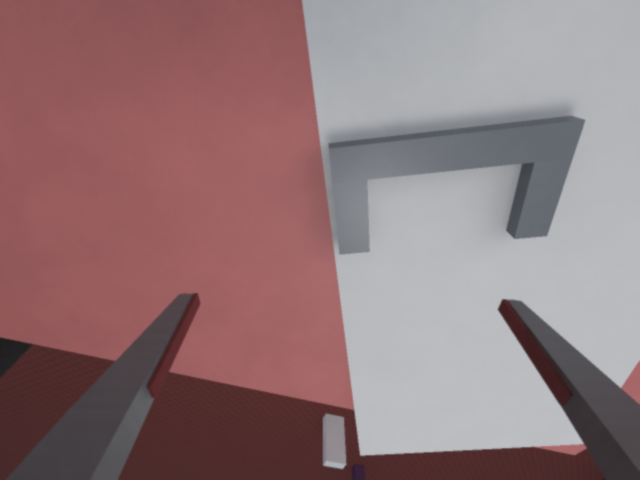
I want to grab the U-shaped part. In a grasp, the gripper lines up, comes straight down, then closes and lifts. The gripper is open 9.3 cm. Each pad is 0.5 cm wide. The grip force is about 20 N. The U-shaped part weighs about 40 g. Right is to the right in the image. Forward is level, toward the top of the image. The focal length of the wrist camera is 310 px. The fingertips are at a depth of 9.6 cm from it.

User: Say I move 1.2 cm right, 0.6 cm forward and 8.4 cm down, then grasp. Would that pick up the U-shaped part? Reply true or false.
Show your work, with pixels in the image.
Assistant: Open fingertips: (272, 178) and (448, 182)
Their height above the table: 1.6 cm
Way in: clear.
Between the pads: nothing. They close 0.6 cm short of it.
Answer: false

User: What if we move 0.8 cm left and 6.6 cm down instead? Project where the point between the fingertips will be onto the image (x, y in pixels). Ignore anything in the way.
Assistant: (323, 205)

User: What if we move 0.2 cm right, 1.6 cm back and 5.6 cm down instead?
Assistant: (343, 244)

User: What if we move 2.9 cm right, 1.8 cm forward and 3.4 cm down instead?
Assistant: (423, 201)

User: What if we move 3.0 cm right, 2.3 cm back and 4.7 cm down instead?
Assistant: (403, 266)
